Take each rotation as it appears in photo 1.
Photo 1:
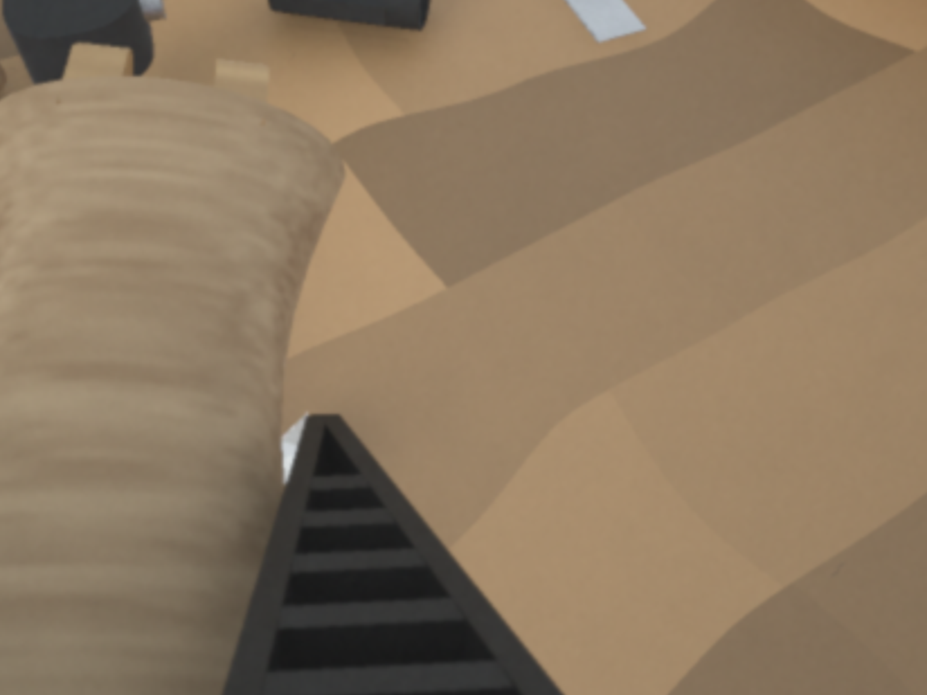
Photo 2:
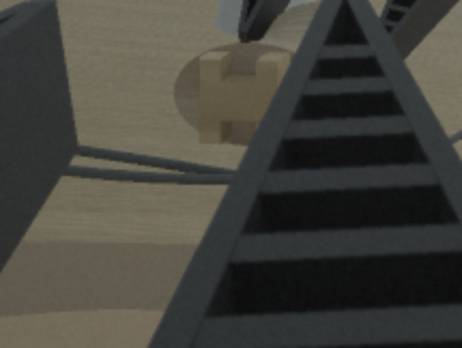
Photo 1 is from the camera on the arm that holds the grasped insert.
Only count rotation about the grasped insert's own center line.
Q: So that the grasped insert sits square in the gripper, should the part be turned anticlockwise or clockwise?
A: anticlockwise
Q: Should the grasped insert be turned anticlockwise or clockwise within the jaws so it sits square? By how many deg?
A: anticlockwise, 12°
